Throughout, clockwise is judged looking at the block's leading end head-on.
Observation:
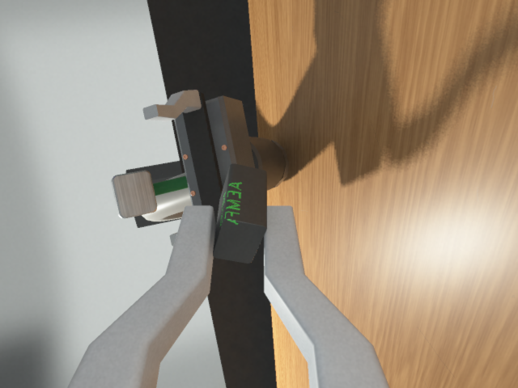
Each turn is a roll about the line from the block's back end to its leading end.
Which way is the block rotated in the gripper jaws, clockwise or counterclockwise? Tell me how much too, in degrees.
16 degrees counterclockwise
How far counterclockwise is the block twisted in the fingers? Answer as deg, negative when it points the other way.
16
